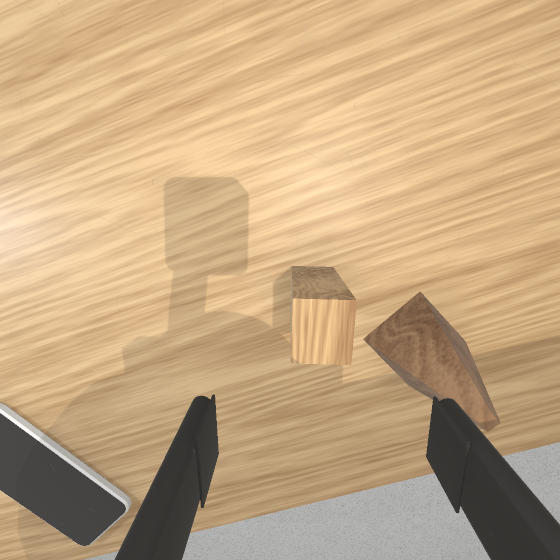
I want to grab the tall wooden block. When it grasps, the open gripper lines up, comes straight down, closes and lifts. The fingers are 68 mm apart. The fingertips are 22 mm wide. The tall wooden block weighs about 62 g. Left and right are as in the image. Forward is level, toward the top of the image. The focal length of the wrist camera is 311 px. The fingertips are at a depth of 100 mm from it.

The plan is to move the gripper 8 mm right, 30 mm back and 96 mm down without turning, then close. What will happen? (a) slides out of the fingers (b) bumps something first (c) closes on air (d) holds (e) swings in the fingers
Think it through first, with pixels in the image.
Open fingertips: [264, 362] and [370, 362]
Their height above the table: 57 mm
Way in: clear.
Between the pads: nothing. They close 3 mm to the side of it.
Answer: c

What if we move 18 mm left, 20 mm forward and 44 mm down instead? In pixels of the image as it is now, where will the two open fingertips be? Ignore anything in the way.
[197, 317] and [350, 317]

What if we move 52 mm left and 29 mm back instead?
[73, 492] and [266, 496]
